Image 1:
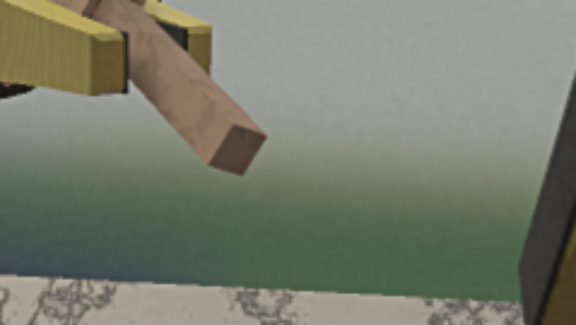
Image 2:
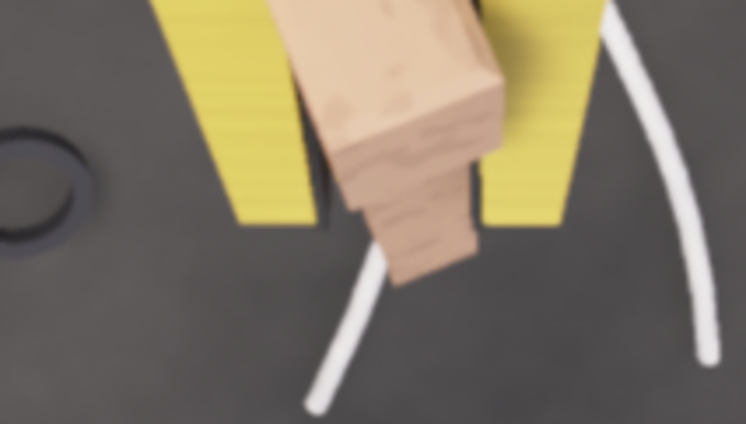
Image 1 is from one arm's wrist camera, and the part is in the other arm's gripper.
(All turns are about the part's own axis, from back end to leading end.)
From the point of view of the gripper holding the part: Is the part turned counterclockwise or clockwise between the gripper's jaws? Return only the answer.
counterclockwise
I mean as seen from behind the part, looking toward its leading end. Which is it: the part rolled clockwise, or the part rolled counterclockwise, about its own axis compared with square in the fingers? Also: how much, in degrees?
counterclockwise, 23.0°
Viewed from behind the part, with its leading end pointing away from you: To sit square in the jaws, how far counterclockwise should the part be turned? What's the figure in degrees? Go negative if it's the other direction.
-23.0
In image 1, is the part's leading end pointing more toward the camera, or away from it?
toward
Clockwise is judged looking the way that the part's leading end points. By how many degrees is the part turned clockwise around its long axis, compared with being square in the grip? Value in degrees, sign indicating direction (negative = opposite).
-23.0
